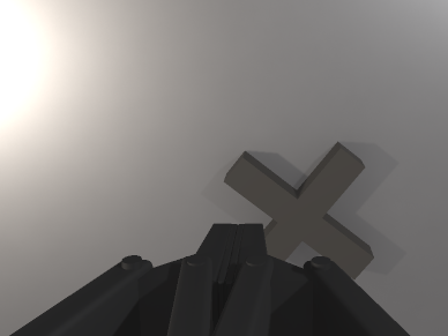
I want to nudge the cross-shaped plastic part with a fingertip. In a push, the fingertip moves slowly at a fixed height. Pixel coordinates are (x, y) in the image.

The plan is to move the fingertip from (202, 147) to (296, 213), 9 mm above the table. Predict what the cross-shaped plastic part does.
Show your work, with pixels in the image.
In the image, it goes mostly right.
The center of mass is at (299, 215).
The push's line passes through the center of mass.
Pushing right, through the center of mass, slides it with almost no turn.
Answer: It slides along with almost no turn.
